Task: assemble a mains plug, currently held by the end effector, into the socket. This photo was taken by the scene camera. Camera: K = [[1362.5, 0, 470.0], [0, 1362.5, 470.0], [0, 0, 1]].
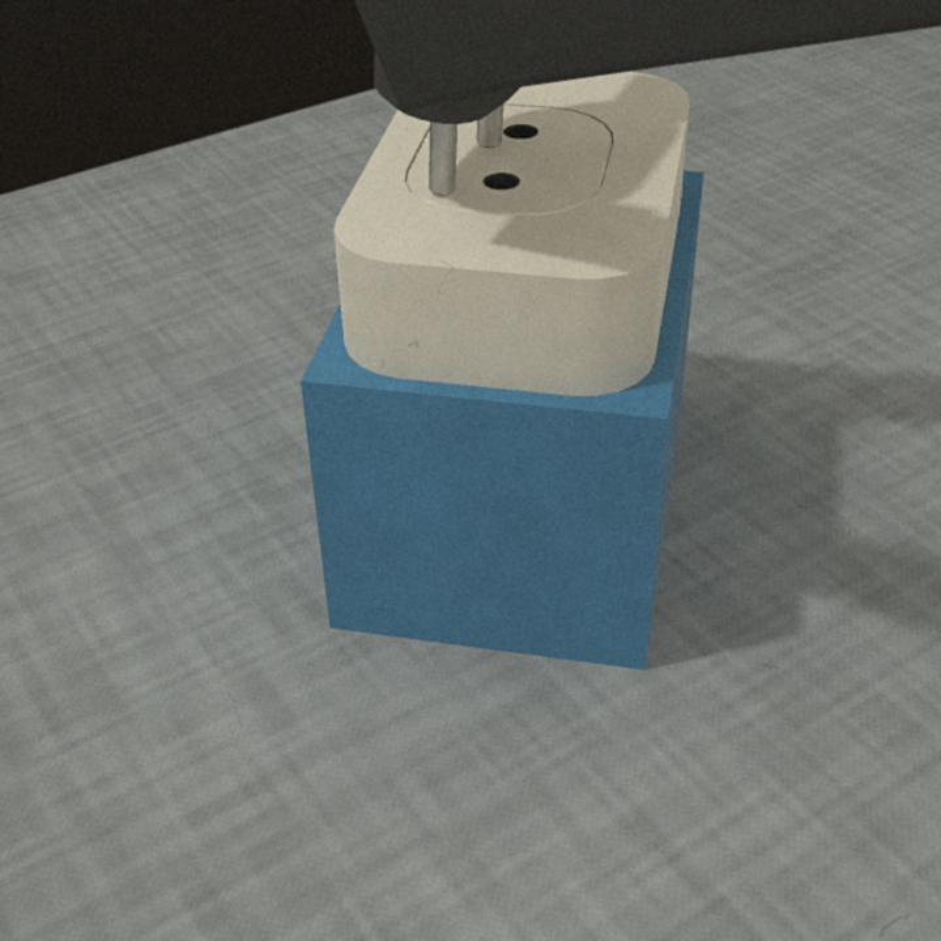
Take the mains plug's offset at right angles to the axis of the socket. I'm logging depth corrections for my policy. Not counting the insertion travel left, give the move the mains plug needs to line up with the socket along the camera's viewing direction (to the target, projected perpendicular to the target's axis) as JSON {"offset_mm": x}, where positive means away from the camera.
{"offset_mm": 4.4}
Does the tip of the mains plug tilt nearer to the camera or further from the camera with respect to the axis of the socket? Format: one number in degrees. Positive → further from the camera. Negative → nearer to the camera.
1
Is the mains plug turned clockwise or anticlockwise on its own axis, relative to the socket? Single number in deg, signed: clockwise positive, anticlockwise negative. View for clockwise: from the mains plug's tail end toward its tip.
13
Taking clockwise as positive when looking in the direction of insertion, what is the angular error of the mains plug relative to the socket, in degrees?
13°
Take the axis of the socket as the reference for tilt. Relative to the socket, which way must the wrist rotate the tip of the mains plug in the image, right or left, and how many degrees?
Right, 3 degrees
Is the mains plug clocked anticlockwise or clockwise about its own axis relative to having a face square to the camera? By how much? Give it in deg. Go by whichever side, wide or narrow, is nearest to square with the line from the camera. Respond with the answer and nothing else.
clockwise, 23°
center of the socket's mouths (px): (511, 155)
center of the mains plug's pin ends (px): (466, 166)
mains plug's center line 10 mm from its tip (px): (468, 110)
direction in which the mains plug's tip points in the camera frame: [-0.04, 0.76, 0.65]
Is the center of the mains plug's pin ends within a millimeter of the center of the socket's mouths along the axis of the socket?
yes
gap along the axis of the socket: 0.3 mm
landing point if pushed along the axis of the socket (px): (466, 168)
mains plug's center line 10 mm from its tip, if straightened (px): (464, 110)
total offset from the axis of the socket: 8.9 mm
